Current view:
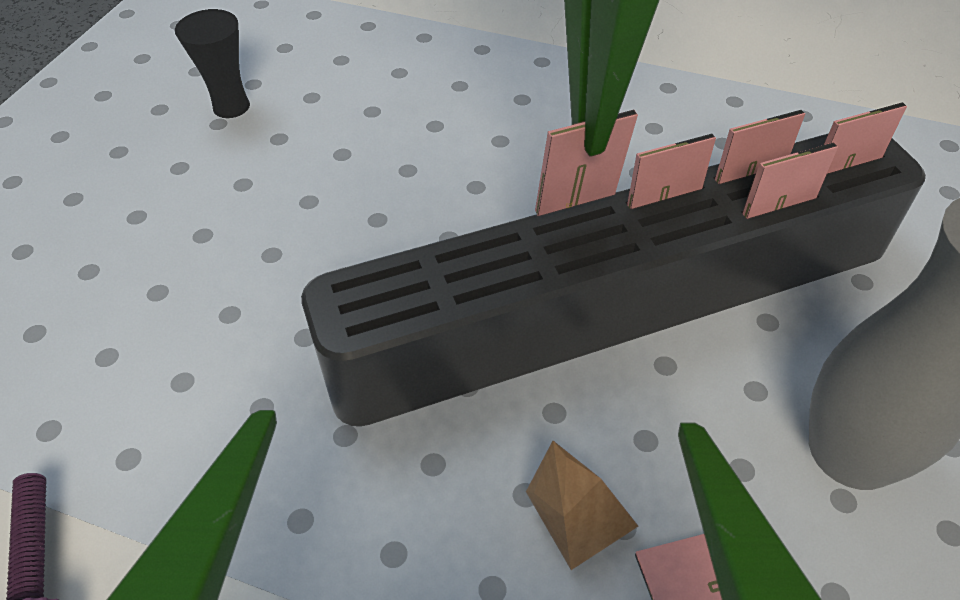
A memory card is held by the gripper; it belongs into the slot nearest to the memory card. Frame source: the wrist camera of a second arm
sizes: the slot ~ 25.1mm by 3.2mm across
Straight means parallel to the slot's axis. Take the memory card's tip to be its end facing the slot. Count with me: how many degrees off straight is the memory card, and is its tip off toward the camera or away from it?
6 degrees, away from the camera.
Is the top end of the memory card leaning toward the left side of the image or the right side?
Right side
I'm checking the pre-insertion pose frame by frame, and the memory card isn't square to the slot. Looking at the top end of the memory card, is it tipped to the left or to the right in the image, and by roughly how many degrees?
To the right, about 4°
